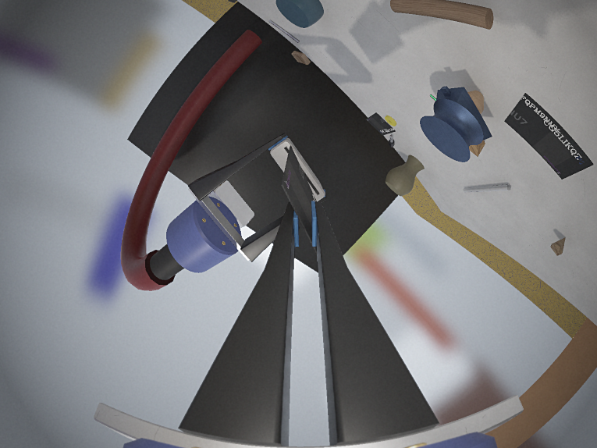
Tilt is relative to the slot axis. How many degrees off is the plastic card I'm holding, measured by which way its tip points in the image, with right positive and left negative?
3°
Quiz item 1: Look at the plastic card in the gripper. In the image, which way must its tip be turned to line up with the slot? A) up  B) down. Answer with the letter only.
B
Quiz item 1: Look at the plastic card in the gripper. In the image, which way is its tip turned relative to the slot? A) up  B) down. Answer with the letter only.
A
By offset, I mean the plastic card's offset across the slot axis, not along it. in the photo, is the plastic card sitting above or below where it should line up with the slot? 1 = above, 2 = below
1
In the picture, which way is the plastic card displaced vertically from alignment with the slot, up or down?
Up
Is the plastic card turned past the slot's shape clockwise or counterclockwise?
clockwise
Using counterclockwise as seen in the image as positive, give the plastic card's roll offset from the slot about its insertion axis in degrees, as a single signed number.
-11
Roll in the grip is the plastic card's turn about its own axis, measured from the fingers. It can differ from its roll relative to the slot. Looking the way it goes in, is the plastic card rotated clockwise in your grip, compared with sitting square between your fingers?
No
